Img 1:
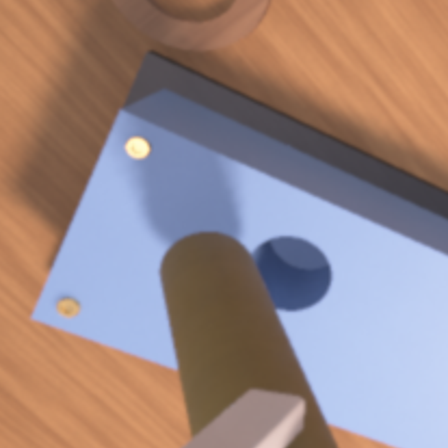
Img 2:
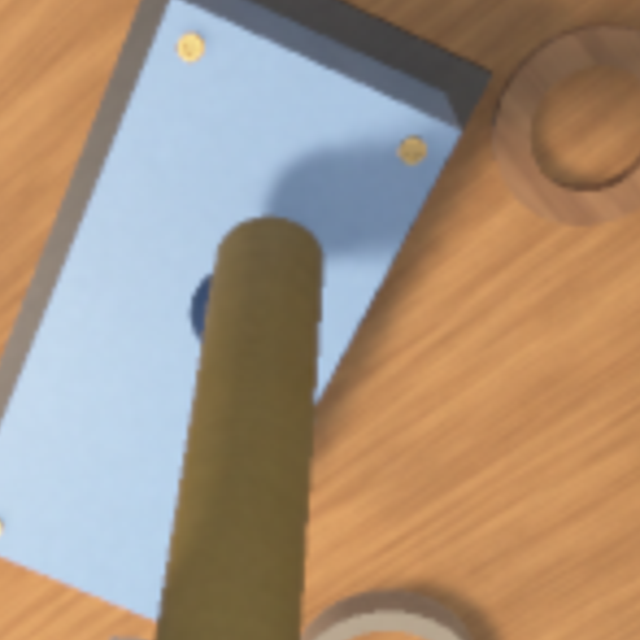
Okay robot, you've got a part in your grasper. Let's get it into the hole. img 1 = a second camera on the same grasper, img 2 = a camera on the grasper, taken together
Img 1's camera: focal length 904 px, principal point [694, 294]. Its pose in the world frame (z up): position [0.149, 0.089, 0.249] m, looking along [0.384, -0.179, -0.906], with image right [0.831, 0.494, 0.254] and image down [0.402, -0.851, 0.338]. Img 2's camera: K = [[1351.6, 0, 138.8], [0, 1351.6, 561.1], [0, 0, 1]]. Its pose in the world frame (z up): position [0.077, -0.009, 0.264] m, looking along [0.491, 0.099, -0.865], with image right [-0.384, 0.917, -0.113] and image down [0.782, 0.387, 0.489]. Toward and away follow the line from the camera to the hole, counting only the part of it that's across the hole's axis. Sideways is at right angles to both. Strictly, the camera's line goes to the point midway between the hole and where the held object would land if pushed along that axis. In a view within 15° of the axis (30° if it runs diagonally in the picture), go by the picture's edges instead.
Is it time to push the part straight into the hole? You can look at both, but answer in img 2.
Not yet. Tilt the part's tail end 17° toward the camera, pivoting on its tip. Shift the part 3 mm left and 13 mm away from the camera. Then slide it straight in.

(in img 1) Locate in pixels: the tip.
[208, 271]

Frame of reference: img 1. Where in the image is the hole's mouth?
[289, 274]

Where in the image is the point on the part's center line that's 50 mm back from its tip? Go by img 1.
[243, 379]

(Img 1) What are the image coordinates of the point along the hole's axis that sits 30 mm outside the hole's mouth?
[265, 324]

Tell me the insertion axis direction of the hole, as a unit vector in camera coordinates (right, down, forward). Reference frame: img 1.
[-0.25, -0.34, 0.91]

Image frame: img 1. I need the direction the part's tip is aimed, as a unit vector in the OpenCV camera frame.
[-0.53, -0.36, 0.77]

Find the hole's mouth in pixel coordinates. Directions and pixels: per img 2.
[241, 313]

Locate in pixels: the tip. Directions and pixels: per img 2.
[269, 263]

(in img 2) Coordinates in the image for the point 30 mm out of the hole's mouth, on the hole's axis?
[232, 380]

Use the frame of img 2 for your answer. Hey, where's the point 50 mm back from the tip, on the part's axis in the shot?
[244, 485]

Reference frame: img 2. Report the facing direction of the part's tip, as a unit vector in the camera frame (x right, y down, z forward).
[0.13, -0.72, 0.68]

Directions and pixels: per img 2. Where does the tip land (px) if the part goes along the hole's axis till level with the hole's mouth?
[272, 238]

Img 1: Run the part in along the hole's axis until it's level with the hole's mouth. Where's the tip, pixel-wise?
[223, 251]
